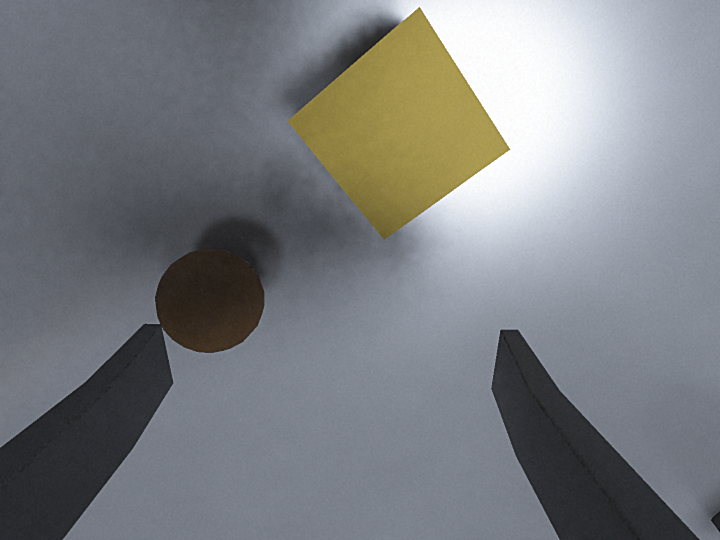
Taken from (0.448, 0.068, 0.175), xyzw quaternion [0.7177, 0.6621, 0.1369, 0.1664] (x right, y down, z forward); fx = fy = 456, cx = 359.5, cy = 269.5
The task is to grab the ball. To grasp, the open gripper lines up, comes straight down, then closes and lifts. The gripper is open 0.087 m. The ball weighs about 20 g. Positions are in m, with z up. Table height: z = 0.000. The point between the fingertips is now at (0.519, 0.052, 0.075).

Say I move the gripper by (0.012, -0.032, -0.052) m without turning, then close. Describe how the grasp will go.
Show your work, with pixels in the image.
Open fingertips: (149, 306) and (375, 309)
Their height above the table: 0.024 m
Way in: clear.
The fingers overlap it by 0.017 m from their tips.
Width at the pads: 0.038 m
Once gripped, the pads press on it about 10° from head-on.
Weight: about 20 g
Center of mass: (211, 300), 0.001 m horizontally from the middle of where it's gripped
The pads can hold that.
Answer: It's held firmly, and lifts cleanly.

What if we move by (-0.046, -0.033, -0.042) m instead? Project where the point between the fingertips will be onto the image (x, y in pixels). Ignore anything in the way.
(218, 160)

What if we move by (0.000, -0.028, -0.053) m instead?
(266, 277)

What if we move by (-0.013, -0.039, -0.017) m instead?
(196, 296)

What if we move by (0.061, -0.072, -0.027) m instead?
(167, 457)
